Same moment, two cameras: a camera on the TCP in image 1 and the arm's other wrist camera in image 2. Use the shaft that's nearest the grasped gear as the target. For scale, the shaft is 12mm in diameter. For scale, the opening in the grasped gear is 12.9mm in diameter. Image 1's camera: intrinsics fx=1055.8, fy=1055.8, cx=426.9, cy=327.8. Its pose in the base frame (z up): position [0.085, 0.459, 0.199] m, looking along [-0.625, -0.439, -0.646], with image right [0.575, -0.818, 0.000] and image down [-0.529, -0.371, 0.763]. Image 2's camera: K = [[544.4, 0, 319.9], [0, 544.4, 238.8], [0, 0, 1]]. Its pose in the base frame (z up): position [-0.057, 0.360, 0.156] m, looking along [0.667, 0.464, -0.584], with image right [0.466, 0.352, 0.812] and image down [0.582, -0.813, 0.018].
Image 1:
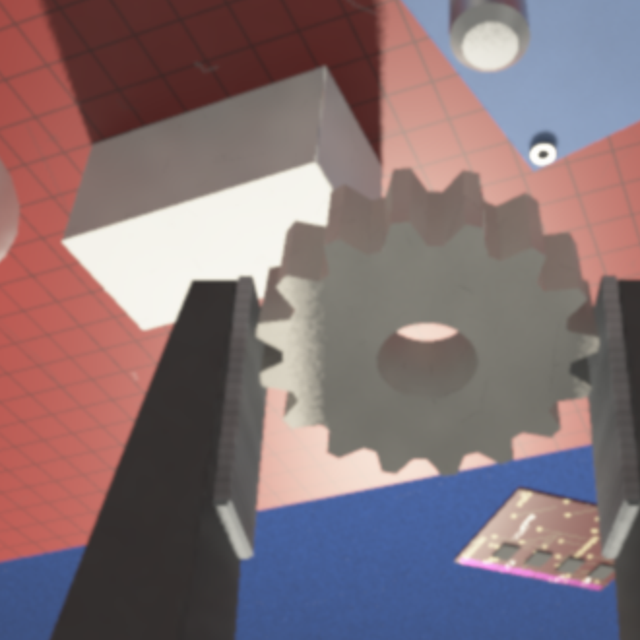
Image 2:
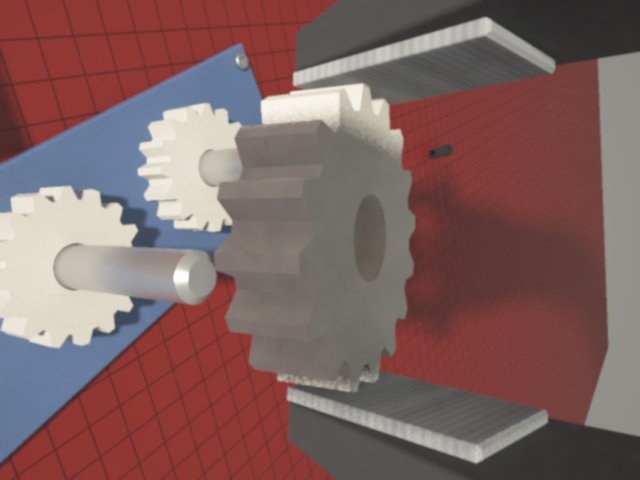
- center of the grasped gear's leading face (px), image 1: [427, 304]
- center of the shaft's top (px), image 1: [490, 46]
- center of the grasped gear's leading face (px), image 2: [301, 236]
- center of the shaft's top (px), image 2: [202, 277]
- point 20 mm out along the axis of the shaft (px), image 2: [272, 283]
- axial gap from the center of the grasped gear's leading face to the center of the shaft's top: 38 mm
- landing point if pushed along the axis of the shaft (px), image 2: [146, 233]
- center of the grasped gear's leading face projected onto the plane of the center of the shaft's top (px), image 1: [427, 124]
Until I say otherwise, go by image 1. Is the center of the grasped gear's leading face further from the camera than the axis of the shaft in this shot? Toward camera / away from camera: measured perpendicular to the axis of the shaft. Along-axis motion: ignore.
yes
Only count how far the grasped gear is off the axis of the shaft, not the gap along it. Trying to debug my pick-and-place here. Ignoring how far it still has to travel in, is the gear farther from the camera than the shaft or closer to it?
Farther
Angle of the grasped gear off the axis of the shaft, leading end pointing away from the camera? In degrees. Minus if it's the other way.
9
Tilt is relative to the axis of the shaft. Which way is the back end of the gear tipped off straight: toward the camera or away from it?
The back end is tipped toward the camera.
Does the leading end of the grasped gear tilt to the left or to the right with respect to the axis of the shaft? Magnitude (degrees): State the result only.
0°
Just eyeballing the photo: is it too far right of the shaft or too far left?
It's too far left.
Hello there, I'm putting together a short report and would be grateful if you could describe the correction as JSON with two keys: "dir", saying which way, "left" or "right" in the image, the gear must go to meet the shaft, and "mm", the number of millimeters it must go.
{"dir": "right", "mm": 10}
